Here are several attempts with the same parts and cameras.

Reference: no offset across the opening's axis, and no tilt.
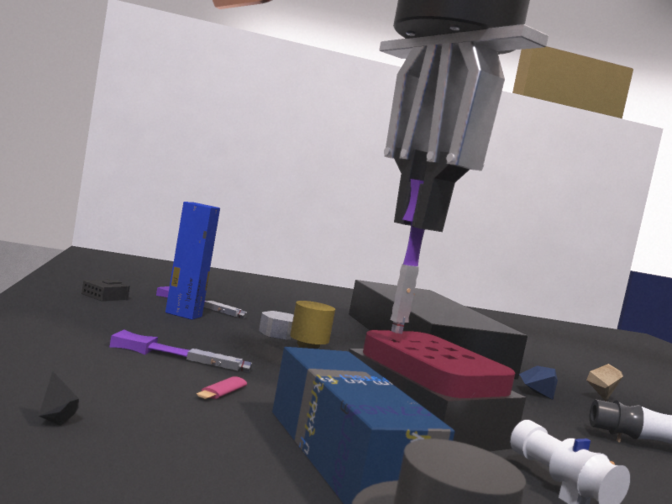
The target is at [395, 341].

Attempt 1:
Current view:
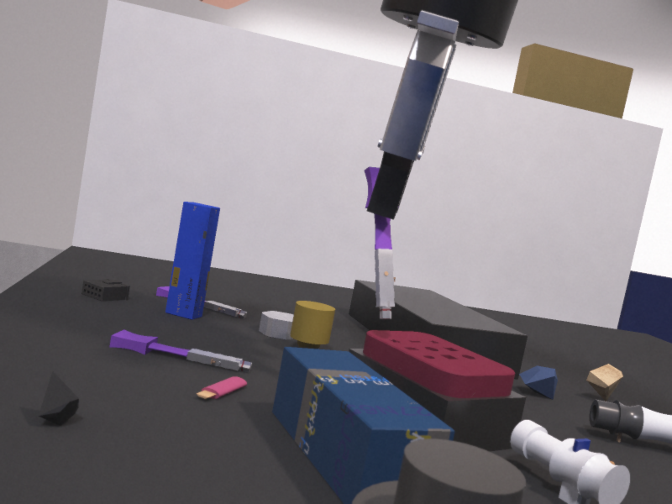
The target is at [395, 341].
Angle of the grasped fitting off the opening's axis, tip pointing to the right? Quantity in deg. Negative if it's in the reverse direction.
13
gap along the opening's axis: 13 mm

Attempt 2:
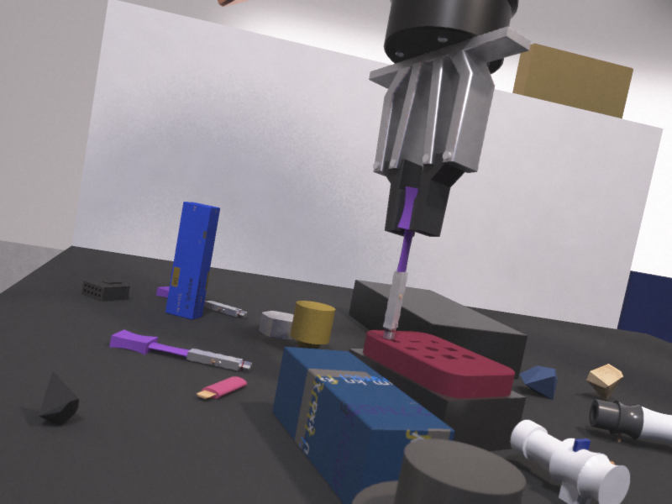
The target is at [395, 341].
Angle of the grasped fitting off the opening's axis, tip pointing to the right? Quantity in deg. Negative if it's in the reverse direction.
0
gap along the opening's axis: 1 mm

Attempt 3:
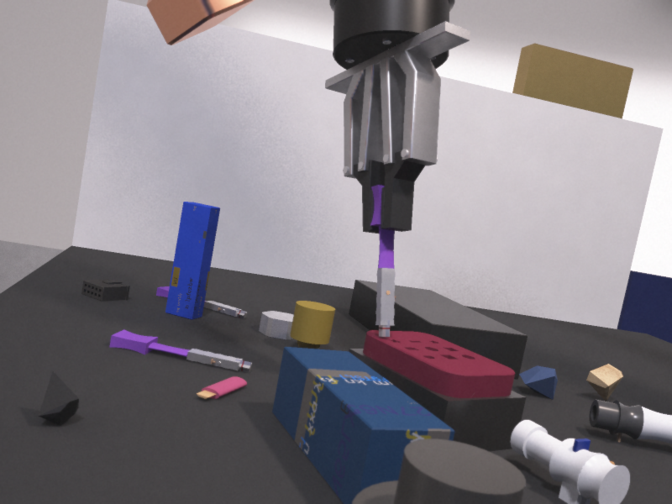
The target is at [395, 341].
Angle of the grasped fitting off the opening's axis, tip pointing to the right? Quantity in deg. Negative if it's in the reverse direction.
10
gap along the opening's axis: 1 mm

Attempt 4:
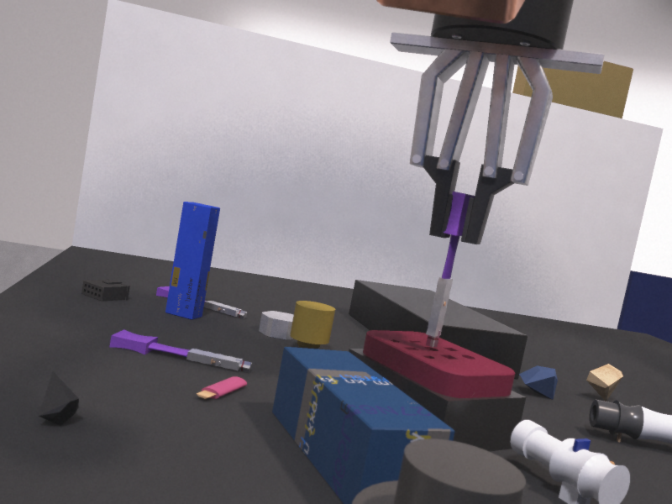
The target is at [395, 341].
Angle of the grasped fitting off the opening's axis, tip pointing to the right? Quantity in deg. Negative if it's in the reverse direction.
-1
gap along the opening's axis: 3 mm

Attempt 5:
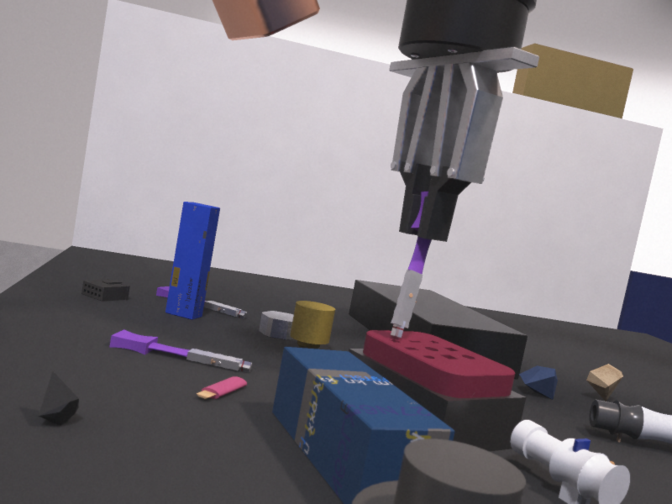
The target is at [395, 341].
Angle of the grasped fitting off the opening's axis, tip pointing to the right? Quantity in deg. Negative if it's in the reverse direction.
-5
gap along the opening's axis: 2 mm

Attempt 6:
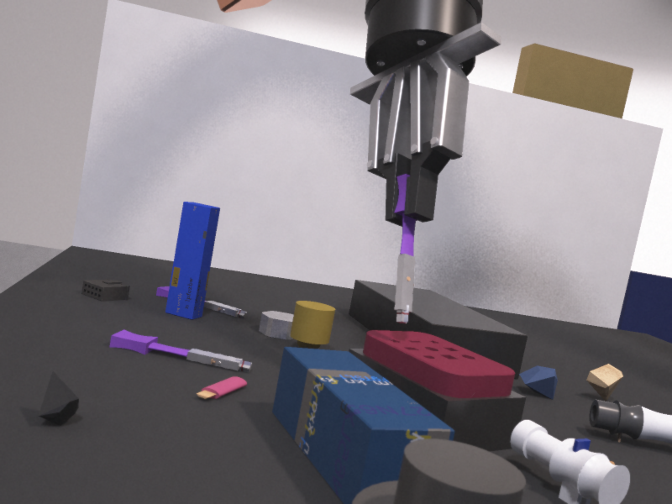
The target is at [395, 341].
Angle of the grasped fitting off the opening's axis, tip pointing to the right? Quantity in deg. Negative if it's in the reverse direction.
7
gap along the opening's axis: 12 mm

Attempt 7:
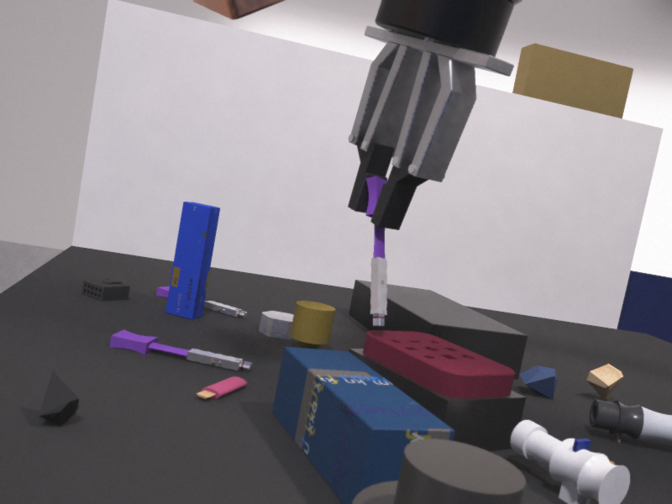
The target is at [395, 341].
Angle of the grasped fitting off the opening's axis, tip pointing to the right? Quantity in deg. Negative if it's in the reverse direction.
11
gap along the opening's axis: 7 mm
